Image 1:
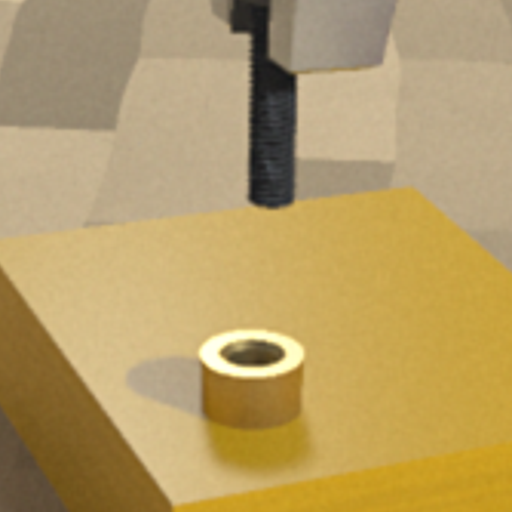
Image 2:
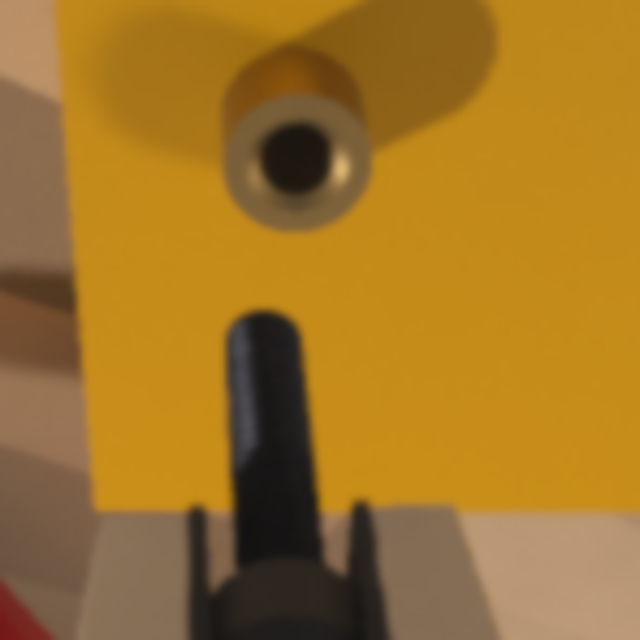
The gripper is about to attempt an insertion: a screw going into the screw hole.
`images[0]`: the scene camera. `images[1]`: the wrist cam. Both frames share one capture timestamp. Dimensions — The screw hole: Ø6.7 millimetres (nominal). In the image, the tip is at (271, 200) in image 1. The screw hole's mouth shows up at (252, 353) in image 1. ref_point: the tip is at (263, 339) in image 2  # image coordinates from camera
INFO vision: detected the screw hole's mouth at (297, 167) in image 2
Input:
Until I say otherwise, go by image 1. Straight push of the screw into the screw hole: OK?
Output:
Not yet. Move the screw 0.002 m to the left and 0.004 m further from the camera. Then slide it straight in.
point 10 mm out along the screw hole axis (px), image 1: (253, 281)
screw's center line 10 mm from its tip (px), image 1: (272, 123)
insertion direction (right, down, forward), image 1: [-0.08, 0.90, 0.43]
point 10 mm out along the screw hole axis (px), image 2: (306, 236)
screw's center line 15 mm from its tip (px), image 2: (273, 482)
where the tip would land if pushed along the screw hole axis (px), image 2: (250, 170)
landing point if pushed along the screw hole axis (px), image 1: (267, 366)
